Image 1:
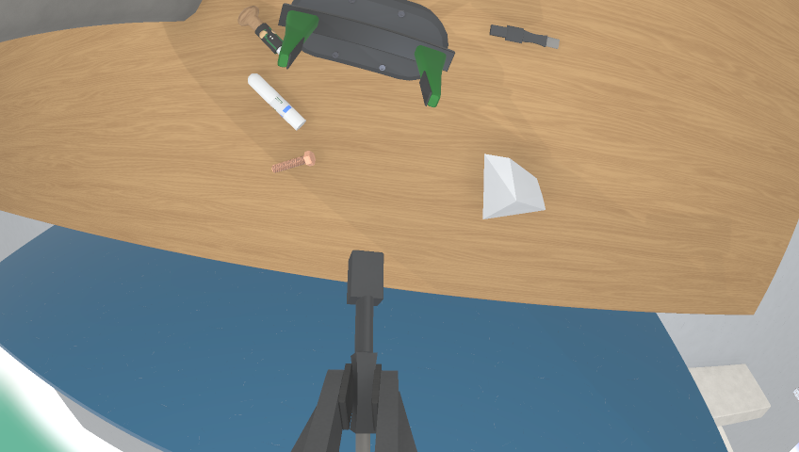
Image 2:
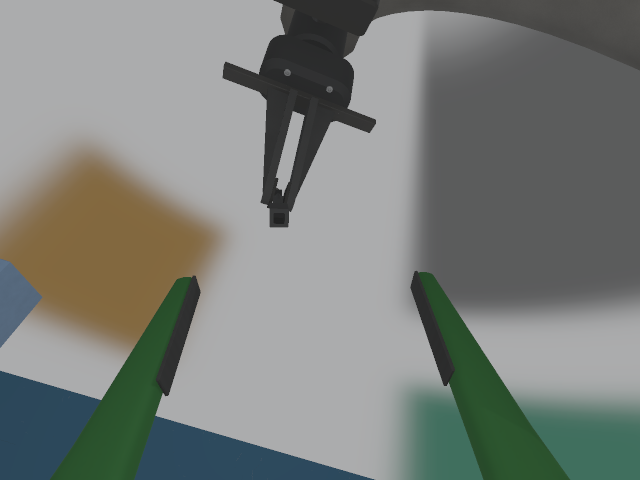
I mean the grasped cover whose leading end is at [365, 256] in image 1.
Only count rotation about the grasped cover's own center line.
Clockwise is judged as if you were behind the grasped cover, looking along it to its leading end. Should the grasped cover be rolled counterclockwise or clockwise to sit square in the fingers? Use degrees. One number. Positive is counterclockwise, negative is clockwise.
+16
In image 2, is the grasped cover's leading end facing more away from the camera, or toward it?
Toward
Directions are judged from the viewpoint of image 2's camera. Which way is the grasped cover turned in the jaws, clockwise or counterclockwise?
Counterclockwise
